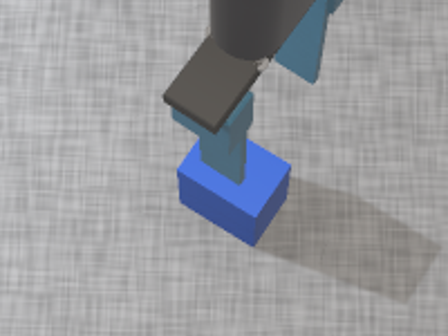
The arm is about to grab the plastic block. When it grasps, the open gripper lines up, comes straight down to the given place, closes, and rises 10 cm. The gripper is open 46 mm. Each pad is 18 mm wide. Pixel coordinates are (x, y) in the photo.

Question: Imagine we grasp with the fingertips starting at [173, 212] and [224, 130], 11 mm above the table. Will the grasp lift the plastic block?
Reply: Yes.
